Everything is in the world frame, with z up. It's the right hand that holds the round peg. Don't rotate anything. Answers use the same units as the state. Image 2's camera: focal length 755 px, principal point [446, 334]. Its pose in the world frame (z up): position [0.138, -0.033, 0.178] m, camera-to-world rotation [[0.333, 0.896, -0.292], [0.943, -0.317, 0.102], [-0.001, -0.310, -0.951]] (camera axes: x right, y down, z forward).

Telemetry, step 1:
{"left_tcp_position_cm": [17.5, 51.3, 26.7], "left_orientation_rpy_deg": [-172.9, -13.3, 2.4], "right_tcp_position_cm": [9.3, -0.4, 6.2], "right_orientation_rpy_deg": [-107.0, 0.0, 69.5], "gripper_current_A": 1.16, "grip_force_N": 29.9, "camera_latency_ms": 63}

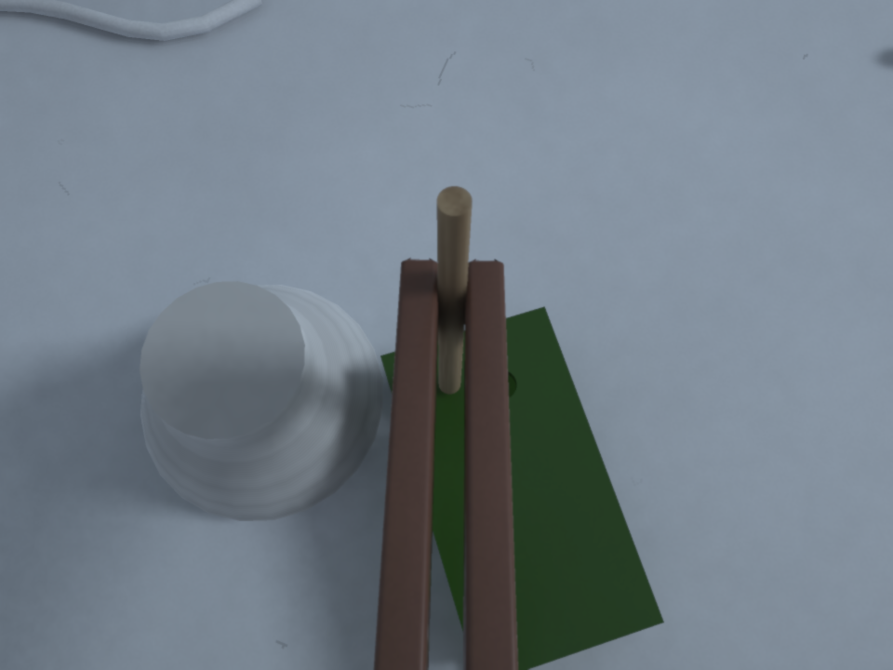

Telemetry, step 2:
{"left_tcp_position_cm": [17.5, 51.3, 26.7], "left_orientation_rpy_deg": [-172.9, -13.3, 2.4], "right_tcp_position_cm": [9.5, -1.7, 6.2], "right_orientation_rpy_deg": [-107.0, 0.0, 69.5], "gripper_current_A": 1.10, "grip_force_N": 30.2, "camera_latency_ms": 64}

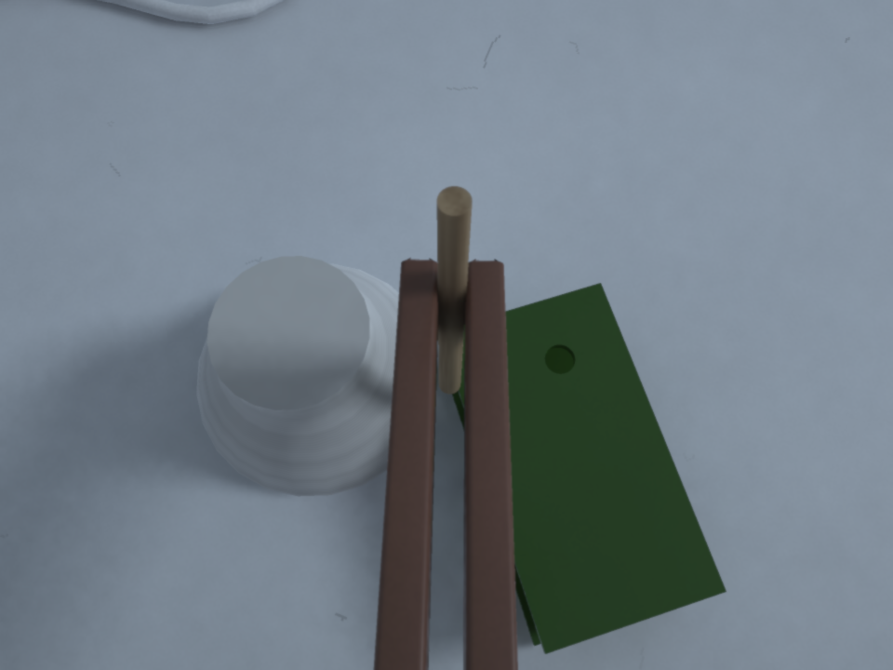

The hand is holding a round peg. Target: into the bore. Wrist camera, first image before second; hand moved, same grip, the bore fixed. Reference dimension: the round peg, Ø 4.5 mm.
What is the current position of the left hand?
[17.5, 51.3, 26.7]
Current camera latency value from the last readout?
64 ms
